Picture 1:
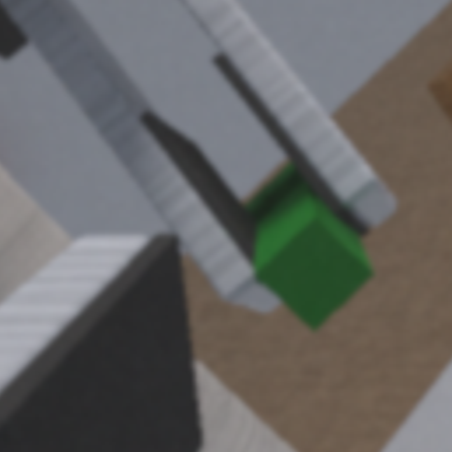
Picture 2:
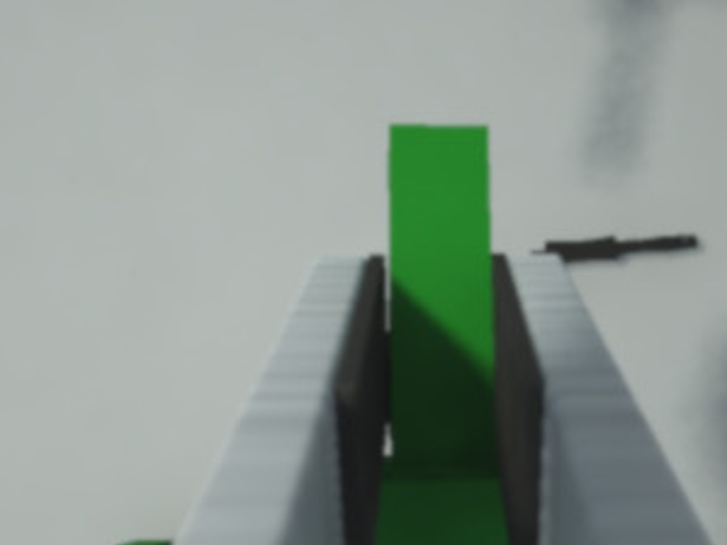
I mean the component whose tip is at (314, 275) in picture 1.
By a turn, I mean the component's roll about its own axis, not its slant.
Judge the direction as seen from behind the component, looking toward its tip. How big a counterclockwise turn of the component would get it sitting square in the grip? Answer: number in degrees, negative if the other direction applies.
5
